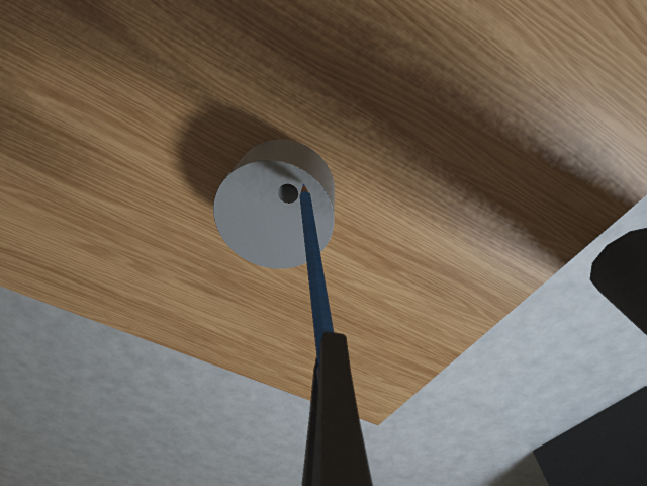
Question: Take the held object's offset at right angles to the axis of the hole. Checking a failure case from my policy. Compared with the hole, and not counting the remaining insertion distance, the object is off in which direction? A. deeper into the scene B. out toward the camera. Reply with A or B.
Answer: B

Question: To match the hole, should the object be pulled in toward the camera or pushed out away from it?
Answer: Pushed out

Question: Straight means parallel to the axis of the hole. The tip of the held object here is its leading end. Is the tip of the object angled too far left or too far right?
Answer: Too far left

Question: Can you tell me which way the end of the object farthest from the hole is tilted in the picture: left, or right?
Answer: Right

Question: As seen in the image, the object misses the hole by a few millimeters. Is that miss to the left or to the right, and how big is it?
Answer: To the right, 7.6 mm
